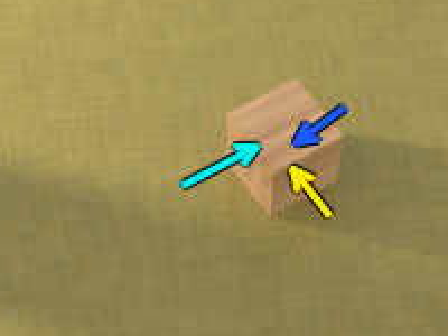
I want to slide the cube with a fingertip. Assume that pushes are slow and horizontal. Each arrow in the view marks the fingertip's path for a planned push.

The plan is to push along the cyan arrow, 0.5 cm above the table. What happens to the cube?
It slides, and turns clockwise by about 40° (seen from above).

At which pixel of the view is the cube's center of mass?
[283, 147]
